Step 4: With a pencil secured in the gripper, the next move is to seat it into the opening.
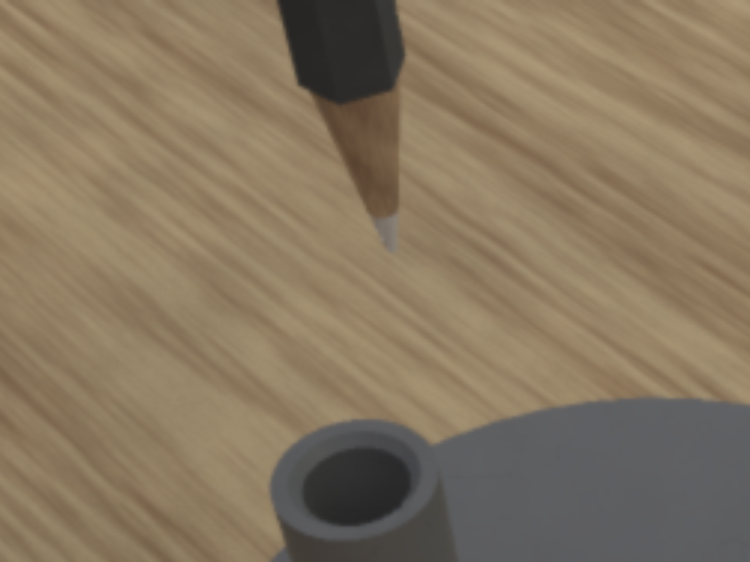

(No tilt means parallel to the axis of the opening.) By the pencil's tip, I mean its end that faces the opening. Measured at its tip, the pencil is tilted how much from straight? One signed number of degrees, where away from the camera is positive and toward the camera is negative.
+2°
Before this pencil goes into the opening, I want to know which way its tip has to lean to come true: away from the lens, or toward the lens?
Toward the lens
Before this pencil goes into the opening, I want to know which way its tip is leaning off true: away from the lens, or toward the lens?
Away from the lens
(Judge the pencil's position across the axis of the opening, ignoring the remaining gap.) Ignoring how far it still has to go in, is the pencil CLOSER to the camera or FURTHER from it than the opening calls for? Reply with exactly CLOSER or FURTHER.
FURTHER
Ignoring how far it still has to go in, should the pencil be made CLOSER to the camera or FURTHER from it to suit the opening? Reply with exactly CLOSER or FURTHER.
CLOSER
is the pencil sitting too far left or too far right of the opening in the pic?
too far right
